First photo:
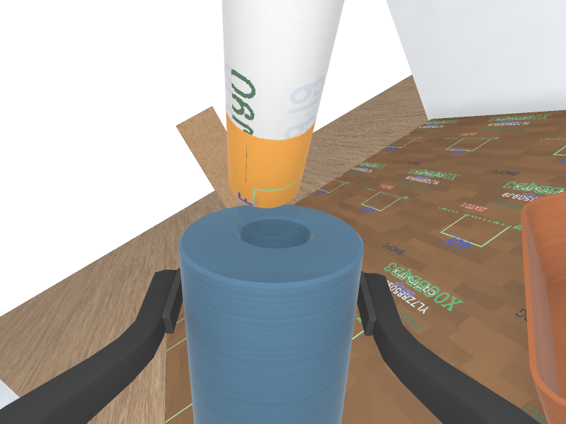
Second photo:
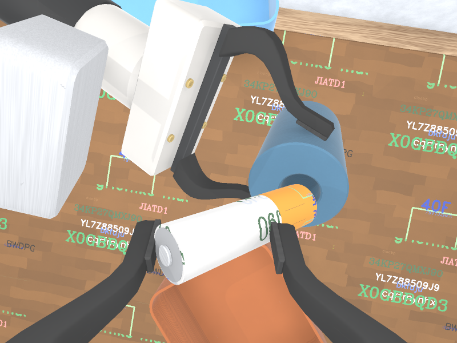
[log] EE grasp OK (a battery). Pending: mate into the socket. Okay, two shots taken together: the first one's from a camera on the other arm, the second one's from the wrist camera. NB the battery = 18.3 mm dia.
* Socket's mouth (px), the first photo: x=275, y=230
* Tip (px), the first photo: x=264, y=179
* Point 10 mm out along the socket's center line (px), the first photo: x=276, y=195
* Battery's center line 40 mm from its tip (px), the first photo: x=280, y=23
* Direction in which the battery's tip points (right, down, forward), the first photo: [-0.11, 0.55, 0.83]
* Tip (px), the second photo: x=299, y=204
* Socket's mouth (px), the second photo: x=299, y=192
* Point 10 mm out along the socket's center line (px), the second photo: x=297, y=203
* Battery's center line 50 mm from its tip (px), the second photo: x=208, y=239
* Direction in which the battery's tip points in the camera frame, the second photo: [0.76, -0.16, 0.63]
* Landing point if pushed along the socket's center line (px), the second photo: x=301, y=187
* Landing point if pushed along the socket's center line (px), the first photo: x=264, y=231
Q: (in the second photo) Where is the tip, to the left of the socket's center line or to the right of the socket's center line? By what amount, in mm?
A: Right, 1 mm
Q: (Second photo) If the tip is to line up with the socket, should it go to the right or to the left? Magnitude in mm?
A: Left, 1 mm
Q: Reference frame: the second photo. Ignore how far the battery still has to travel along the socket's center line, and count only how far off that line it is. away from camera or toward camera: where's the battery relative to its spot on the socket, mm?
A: toward camera, 3 mm
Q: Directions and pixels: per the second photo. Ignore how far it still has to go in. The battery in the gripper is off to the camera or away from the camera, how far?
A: To the camera, 3 mm.
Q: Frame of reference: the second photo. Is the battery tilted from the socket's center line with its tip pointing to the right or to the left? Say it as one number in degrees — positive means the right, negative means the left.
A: 33
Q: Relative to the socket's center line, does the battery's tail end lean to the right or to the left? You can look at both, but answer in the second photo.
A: Left
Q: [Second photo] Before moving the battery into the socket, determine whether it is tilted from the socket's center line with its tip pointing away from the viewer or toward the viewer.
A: Away
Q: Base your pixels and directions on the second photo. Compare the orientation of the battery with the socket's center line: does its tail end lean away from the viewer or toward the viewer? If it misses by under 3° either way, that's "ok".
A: Toward
